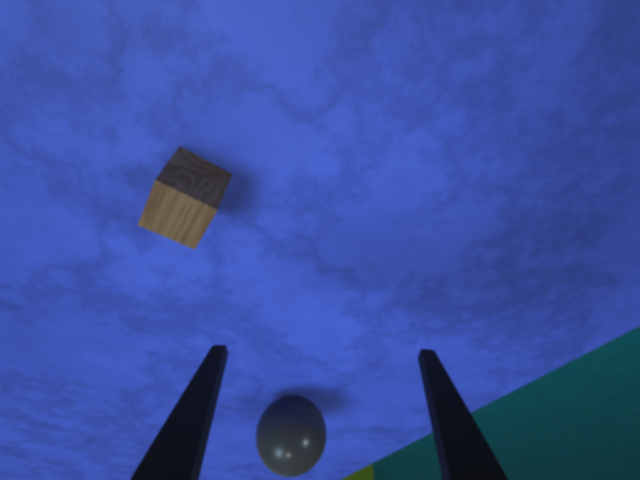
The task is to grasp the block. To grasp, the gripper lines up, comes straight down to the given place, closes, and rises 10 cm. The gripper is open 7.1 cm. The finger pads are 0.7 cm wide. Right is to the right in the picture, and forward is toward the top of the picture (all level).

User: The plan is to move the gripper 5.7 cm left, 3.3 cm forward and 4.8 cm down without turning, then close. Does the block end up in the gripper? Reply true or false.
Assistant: true

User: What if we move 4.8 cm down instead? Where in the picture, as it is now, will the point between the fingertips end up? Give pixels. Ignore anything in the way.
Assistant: (324, 258)

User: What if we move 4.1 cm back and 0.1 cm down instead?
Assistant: (322, 395)

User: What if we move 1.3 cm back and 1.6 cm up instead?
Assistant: (321, 410)

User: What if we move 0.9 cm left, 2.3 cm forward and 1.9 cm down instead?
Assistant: (299, 269)

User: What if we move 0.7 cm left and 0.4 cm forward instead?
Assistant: (302, 344)

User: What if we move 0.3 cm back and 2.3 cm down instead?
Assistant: (323, 304)

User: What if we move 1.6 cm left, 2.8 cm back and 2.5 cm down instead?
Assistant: (289, 334)
